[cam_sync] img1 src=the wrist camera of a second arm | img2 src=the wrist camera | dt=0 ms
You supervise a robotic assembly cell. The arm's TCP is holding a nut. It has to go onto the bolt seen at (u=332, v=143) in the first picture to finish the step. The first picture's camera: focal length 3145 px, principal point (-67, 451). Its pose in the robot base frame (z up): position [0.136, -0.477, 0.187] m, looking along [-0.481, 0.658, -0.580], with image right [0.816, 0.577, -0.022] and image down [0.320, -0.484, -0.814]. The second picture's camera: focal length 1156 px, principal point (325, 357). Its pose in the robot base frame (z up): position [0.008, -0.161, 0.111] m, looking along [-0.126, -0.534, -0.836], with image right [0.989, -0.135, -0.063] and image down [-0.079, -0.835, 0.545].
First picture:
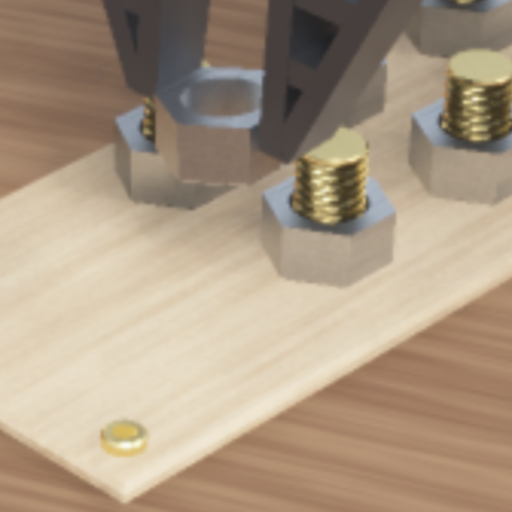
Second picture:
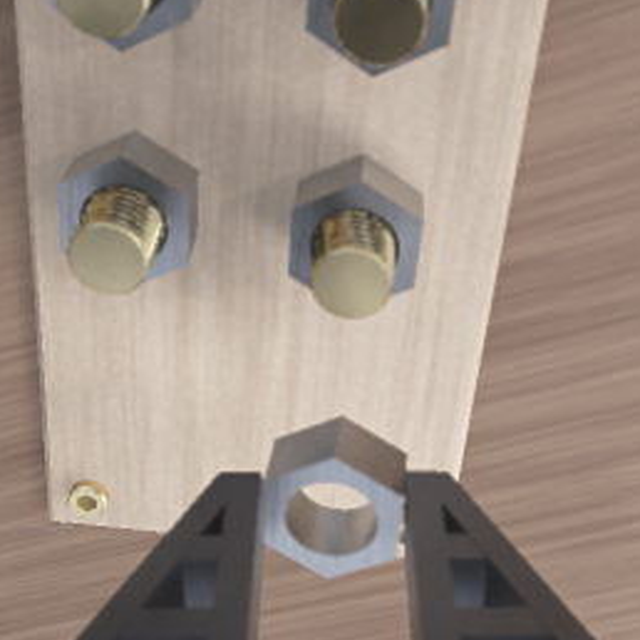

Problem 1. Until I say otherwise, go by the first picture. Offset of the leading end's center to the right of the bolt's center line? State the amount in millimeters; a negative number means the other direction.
-11
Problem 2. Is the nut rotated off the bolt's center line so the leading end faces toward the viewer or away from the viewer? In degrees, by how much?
2 deg toward
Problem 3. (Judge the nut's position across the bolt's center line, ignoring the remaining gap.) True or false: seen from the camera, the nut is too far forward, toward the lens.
True
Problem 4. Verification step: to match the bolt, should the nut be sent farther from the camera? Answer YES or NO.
YES
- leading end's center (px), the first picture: (226, 156)
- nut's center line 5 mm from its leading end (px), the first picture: (225, 112)
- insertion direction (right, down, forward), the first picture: [0.02, 0.81, 0.58]
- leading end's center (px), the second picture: (339, 474)
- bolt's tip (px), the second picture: (351, 285)
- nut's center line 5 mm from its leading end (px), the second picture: (333, 507)
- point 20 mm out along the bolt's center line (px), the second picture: (339, 411)
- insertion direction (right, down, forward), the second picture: [0.06, -0.55, 0.84]
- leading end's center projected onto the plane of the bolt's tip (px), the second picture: (342, 437)
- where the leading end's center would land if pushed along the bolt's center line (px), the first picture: (224, 205)
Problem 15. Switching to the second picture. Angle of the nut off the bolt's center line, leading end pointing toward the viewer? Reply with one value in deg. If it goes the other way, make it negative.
1
